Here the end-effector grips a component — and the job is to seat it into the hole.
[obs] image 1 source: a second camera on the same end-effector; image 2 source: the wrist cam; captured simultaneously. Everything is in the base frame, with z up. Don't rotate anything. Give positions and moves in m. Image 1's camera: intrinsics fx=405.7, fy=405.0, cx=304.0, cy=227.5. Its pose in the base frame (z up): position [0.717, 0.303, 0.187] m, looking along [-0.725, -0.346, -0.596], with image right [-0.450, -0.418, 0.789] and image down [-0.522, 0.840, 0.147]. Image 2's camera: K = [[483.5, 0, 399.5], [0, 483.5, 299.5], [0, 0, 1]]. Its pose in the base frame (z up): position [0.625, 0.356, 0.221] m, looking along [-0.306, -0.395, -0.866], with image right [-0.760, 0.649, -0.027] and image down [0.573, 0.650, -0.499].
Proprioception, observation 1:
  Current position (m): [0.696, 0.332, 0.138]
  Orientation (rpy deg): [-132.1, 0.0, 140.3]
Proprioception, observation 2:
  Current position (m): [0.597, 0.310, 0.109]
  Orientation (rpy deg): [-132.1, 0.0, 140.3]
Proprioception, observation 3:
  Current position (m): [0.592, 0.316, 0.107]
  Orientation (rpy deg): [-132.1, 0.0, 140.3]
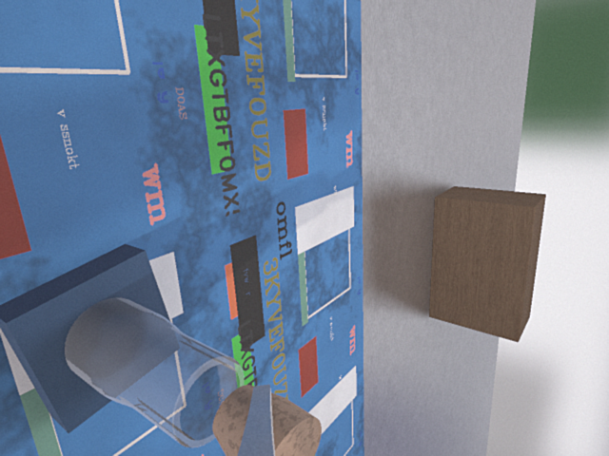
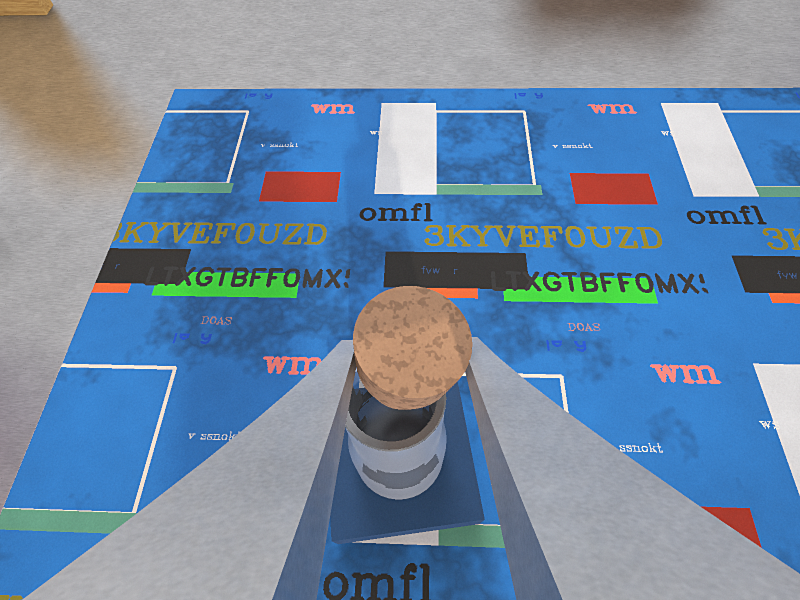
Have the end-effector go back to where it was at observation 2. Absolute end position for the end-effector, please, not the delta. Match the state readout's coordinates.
[0.597, 0.310, 0.109]
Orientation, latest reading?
[-132.1, 0.0, 140.3]
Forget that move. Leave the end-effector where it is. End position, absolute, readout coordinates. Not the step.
[0.592, 0.316, 0.107]
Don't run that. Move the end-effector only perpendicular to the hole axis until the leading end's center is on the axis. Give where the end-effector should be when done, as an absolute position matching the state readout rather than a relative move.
[0.596, 0.317, 0.107]
